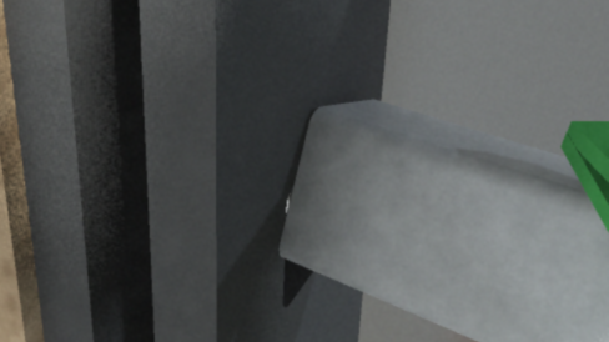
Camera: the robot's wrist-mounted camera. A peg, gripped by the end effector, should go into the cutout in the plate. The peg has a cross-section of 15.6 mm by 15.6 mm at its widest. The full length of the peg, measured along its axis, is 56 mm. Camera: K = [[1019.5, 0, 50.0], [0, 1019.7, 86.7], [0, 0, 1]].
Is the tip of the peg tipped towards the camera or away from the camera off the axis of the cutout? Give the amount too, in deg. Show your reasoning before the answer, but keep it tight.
If it were straight, the peg would be seen about 73° from end-on
It's seen about 68° from end-on
Its rear end leans 73 - 68 = 5° towards the camera, so its tip points away from the camera
So: 5° away
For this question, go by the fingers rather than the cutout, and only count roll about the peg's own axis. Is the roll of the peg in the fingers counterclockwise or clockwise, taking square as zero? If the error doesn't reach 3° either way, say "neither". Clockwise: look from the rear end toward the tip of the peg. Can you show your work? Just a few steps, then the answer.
Across its tip, its midline runs from (312, 246) to (348, 102)
Square in the fingers, that would run from (327, 235) to (333, 111)
So it's rolled about 24° clockwise
So: clockwise
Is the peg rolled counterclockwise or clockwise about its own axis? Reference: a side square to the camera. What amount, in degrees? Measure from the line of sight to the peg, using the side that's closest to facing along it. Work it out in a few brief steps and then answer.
Across its tip, its midline runs from (312, 246) to (348, 102)
Square to the camera, that would run from (304, 247) to (356, 104)
So it's rolled about 15° counterclockwise
So: 15° counterclockwise
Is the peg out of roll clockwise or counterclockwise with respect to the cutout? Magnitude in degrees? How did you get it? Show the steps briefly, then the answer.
Across its tip, its midline runs from (312, 246) to (348, 102)
Matched to the cutout, that would run from (327, 235) to (333, 111)
So it's rolled about 24° clockwise
So: 24° clockwise
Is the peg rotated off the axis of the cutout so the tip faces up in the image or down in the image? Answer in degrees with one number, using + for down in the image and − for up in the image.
-3
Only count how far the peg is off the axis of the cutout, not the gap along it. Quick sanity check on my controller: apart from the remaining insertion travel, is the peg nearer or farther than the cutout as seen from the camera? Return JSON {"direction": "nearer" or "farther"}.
{"direction": "nearer"}
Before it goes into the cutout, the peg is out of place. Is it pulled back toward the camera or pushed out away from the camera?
Pulled back
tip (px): (330, 175)
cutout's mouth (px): (317, 213)
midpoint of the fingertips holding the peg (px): (551, 231)
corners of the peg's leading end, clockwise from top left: (312, 107), (380, 98), (345, 234), (276, 259)
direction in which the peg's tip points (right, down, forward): [-0.74, -0.27, 0.62]
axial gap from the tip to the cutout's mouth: 1.1 mm
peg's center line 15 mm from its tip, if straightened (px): (481, 222)
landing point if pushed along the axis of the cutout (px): (320, 172)
